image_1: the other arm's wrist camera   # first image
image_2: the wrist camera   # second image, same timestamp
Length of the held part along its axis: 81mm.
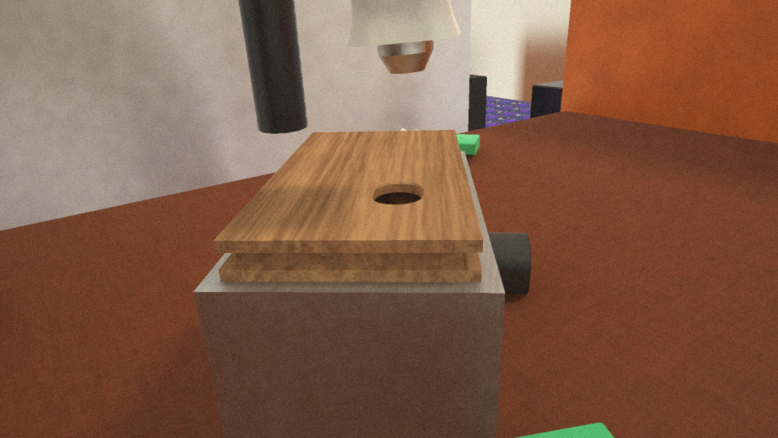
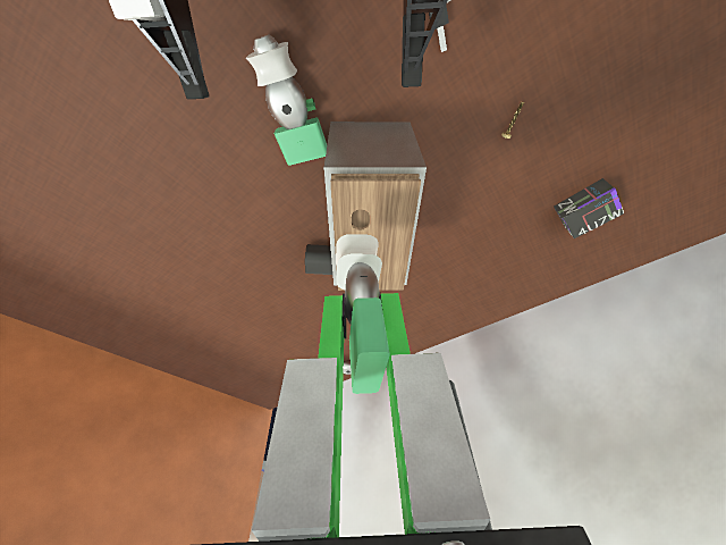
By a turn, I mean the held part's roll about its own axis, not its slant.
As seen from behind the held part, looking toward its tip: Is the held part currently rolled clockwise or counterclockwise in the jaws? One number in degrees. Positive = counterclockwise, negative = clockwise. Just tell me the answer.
-7
